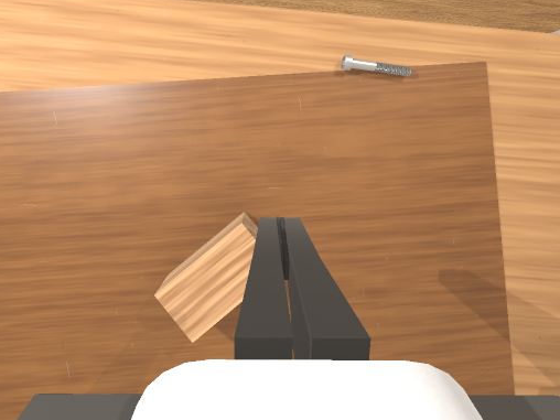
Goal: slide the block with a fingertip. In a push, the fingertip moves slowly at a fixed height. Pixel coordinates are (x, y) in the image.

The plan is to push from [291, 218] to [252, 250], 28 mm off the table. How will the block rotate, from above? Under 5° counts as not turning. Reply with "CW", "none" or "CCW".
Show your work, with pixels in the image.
In the image, it goes mostly left.
The center of mass is at [220, 272]. Projected to the push's height, it's at [218, 278].
The push's line passes through the center of mass.
Pushing left, through the center of mass, slides it with almost no turn.
Answer: none
